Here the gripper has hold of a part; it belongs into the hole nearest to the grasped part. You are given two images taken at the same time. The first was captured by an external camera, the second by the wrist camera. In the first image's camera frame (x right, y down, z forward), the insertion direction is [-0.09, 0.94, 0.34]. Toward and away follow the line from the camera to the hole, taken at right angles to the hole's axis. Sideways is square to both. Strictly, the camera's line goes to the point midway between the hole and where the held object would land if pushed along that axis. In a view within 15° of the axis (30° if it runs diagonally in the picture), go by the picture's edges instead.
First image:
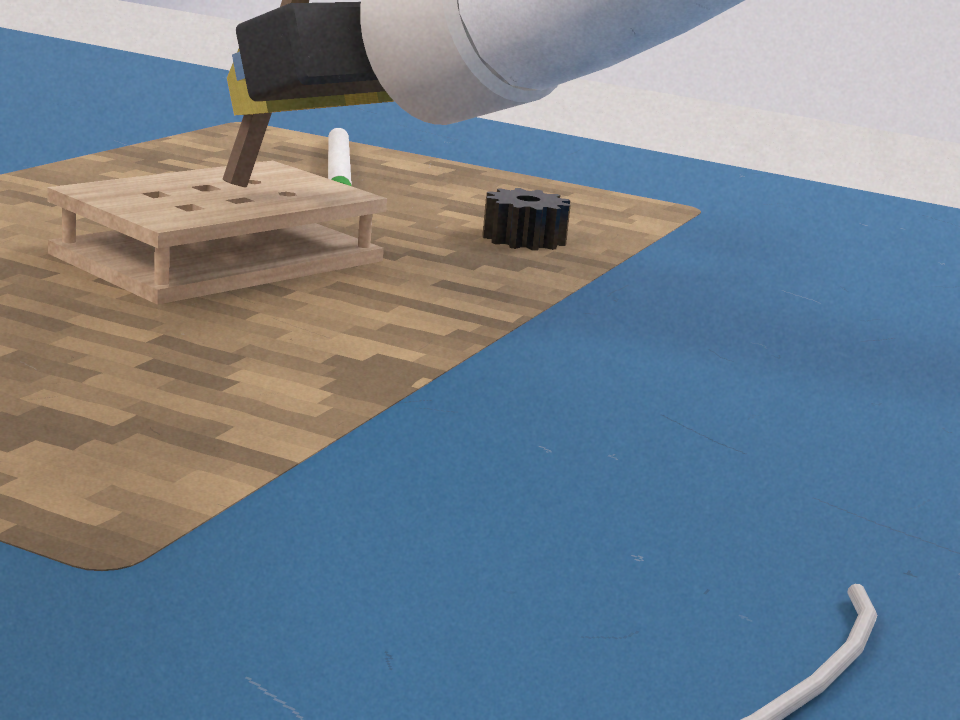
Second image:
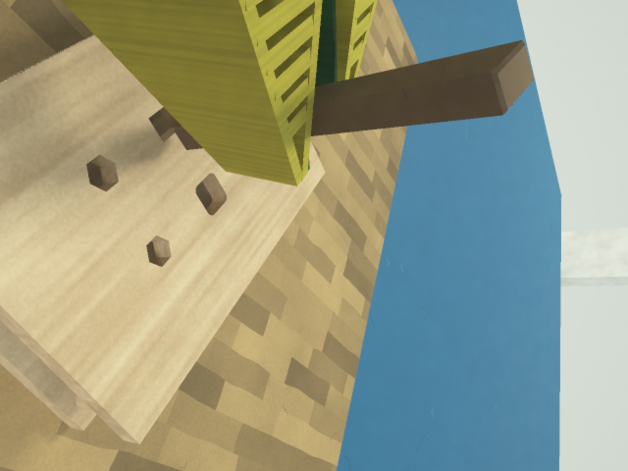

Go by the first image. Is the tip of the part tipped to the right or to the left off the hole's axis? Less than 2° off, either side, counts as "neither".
Left
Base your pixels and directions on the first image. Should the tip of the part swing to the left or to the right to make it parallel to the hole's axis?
Right
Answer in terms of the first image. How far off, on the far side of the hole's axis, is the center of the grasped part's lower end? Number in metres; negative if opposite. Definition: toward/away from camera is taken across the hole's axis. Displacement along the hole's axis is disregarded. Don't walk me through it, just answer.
0.0031
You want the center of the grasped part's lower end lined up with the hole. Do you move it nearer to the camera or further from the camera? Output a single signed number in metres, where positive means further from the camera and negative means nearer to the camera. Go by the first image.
-0.0031
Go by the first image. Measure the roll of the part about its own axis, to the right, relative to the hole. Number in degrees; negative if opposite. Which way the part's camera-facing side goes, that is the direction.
0
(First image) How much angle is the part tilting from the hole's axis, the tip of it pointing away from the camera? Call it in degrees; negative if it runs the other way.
-9
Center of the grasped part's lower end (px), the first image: [234, 184]
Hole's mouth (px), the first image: [240, 200]
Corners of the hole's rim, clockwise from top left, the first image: [225, 200], [244, 197], [255, 201], [235, 204]
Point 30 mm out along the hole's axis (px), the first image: [242, 121]
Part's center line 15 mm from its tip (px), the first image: [247, 146]
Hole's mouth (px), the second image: [167, 121]
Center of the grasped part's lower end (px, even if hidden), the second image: [192, 131]
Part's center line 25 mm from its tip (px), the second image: [251, 121]
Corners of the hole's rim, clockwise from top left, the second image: [148, 118], [171, 100], [185, 123], [163, 142]
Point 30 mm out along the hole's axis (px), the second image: [267, 92]
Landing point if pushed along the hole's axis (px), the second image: [176, 135]
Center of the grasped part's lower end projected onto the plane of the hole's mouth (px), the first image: [233, 198]
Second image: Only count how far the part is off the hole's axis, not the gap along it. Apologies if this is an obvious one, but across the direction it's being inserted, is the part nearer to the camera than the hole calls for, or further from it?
further
